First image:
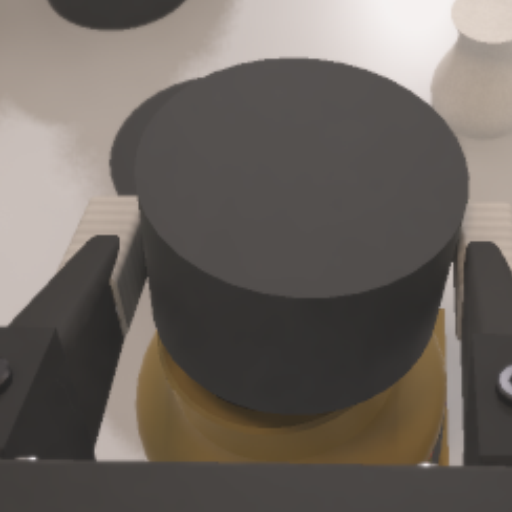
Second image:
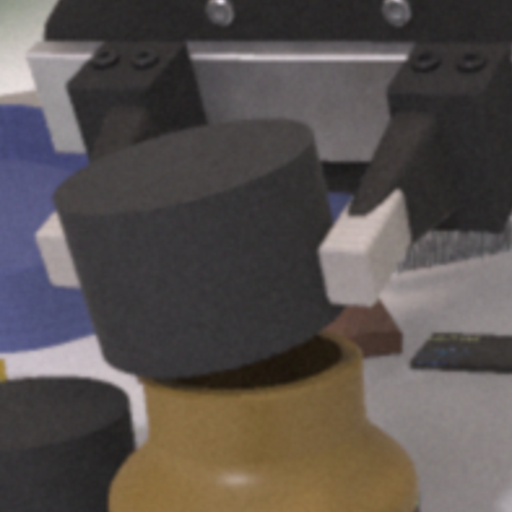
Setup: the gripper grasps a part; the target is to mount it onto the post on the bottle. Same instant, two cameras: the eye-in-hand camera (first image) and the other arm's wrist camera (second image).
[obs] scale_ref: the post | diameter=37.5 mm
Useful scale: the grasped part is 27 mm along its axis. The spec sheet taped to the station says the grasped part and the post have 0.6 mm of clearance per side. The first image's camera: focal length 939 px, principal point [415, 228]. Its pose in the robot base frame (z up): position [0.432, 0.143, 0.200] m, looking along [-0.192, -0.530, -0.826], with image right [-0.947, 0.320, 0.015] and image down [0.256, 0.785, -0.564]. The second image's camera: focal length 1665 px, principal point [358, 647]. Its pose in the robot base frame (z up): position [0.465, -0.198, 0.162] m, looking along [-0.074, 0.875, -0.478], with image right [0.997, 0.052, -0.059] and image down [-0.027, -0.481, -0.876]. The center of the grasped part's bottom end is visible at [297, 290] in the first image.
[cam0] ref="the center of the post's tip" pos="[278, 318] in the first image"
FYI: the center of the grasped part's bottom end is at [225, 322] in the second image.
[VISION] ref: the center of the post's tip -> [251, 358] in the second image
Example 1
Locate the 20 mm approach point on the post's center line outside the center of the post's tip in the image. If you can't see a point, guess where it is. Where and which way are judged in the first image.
[263, 248]
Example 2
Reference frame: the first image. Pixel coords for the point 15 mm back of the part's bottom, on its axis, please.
[302, 224]
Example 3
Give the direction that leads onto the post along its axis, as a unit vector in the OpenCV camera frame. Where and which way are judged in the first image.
[-0.02, 0.56, 0.83]
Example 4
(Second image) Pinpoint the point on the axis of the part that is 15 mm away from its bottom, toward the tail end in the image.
[202, 236]
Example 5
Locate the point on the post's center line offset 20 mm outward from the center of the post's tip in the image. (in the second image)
[240, 240]
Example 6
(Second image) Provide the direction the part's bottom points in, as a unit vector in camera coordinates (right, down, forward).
[0.21, 0.83, 0.52]
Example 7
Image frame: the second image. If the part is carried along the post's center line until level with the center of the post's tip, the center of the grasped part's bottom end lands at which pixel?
[229, 359]
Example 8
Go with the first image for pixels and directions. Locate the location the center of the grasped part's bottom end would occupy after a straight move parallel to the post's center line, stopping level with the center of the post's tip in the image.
[301, 311]
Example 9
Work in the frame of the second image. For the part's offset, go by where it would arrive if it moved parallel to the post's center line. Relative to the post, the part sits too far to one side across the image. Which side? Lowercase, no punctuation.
left
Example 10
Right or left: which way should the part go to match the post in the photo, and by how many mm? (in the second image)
Right, 3.7 mm
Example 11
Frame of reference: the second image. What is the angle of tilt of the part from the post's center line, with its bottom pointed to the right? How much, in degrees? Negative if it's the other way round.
9
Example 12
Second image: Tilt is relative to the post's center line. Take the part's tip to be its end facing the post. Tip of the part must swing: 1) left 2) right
1
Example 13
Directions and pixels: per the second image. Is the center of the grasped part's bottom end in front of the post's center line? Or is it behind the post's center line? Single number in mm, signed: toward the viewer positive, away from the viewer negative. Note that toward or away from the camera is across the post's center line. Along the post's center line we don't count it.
-0.4
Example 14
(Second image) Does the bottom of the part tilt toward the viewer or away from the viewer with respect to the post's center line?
Away
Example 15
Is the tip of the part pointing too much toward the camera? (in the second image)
No
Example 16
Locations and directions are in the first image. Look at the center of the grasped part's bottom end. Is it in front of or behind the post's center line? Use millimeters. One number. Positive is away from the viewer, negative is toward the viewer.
0.5
